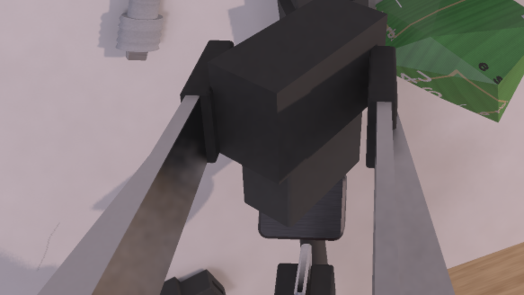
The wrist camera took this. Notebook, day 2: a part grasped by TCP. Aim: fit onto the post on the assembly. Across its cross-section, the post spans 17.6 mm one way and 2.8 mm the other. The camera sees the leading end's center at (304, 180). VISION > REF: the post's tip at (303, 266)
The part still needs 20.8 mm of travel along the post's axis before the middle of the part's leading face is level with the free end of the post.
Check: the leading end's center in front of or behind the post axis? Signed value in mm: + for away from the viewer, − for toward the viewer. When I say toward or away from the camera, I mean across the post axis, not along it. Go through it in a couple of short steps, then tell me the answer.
Leading end at (304, 180), post at (303, 266)
Gap along the axis ≈ 20.8 mm
Pushed straight on, it lands at (305, 241)
Its miss has a component of 25.8 px away from the viewer
Scale that way ≈ 2.87 px/mm
Offset = 25.8 / 2.87 = 9.0 mm
Answer: 9.0
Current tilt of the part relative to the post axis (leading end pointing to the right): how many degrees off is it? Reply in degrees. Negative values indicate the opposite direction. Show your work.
Leading end at (304, 180)
30 mm back along its center line: (304, 83)
If it were straight, that would be at (302, 78)
The difference has a component of 2.1 px to the right
At about 4.37 px/mm, that's 2.1 / 4.37 = 0.5 mm
Its back end leans asin(0.5 / 30) = 1° that way, so its leading end points to the left
Answer: -1
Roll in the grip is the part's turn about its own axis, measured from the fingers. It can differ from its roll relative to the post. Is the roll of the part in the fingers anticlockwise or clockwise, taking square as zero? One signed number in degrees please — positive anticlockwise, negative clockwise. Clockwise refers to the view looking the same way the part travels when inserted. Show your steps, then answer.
Across its leading end, its midline runs from (281, 168) to (328, 192)
Square in the fingers, that would run from (275, 178) to (333, 181)
So it's rolled about 32° clockwise
Answer: -32
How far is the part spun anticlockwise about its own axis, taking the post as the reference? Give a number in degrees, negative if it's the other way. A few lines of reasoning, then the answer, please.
Across its leading end, its midline runs from (281, 168) to (328, 192)
Matched to the post, that would run from (275, 178) to (333, 181)
So it's rolled about 32° clockwise
Answer: -32
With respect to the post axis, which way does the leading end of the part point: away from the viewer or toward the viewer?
Away
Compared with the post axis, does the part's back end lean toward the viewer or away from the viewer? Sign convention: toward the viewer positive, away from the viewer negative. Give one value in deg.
4
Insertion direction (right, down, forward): [-0.04, 0.88, 0.47]
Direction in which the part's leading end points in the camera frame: [-0.06, 0.85, 0.52]
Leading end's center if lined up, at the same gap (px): (301, 204)
